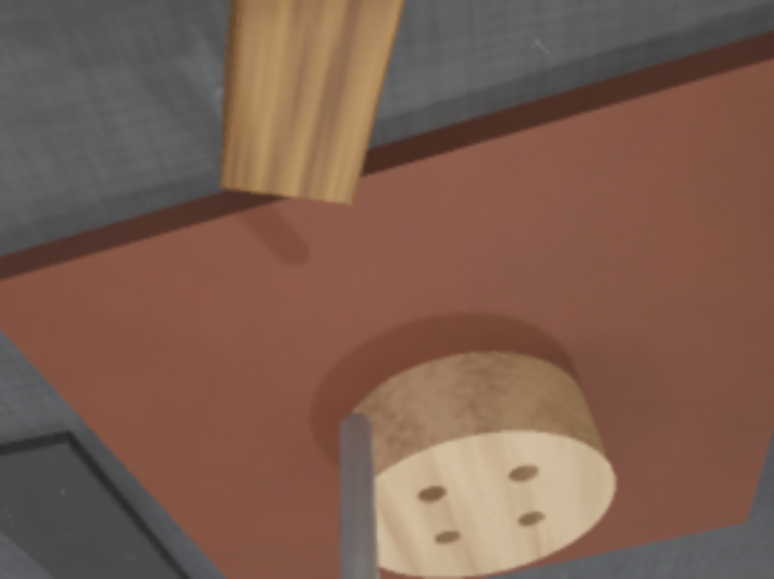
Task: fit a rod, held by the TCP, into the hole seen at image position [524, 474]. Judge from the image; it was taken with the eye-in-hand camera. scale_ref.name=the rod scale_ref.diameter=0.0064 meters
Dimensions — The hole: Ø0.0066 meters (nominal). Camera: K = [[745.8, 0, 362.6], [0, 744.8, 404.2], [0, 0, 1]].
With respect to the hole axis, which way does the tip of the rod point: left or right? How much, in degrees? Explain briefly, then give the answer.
Tip at [355, 416]
30 mm back along its center line: [358, 556]
If it were straight, that would be at [373, 558]
The difference has a component of 13.4 px left
At about 6.07 px/mm, that's 13.4 / 6.07 = 2.2 mm
Its back end leans asin(2.2 / 30) = 4° that way, so its tip points right
Answer: Right, 4°
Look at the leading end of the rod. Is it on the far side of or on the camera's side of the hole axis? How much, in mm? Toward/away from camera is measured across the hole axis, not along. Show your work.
Tip at [355, 416], hole at [524, 474]
Gap along the axis ≈ 4.6 mm
Pushed straight in, it lands at [353, 398]
Its miss has a component of 109.4 px towards the camera
Scale that way ≈ 2.78 px/mm
Offset = 109.4 / 2.78 = 39.4 mm
Answer: Camera's side, 39.4 mm
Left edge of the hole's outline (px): [510, 477]
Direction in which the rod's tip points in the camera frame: [-0.02, -0.75, 0.66]
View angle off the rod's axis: 49°
